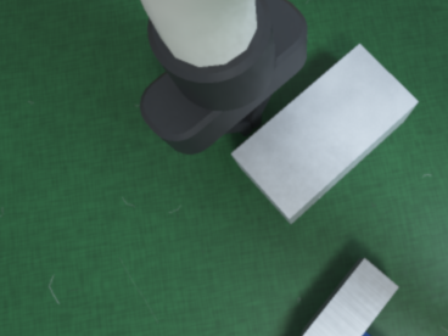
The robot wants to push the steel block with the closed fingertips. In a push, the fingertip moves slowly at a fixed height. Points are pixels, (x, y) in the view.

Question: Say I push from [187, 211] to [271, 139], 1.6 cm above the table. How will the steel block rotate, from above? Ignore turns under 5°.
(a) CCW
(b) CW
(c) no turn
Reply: b
